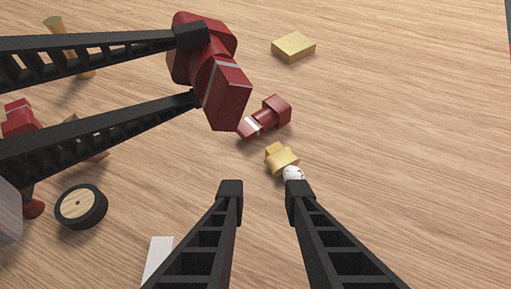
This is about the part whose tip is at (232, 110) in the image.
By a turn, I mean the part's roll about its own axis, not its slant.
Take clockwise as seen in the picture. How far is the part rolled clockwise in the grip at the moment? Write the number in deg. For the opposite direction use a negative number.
26
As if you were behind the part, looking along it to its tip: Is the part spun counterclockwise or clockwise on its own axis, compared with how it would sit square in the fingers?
Counterclockwise
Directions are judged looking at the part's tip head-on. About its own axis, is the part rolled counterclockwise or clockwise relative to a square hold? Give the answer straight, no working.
Clockwise
